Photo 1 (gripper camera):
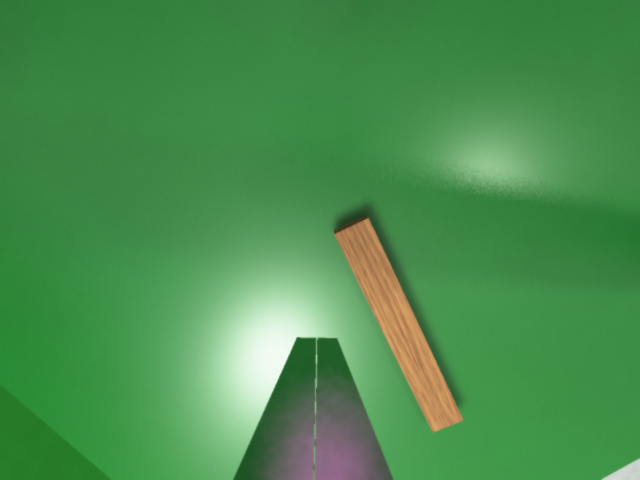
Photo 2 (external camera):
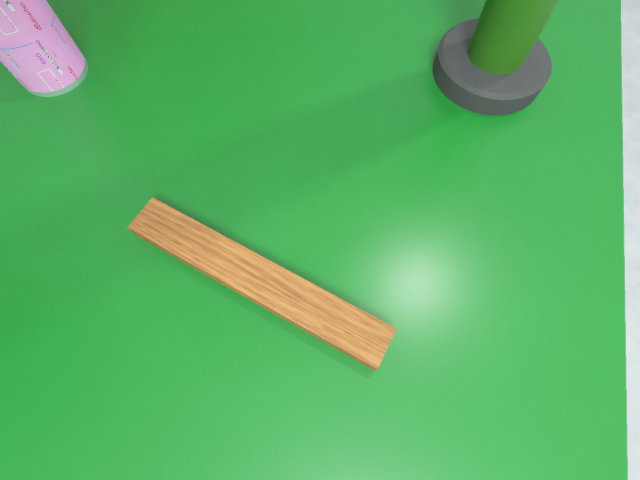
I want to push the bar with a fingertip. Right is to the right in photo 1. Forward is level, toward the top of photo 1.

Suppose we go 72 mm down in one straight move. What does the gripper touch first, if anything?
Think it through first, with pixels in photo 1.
Path of the gripper's tip: (316, 359) to (318, 272)
Height above the table: 173 mm to 101 mm
Nothing is in the way.
Answer: Nothing
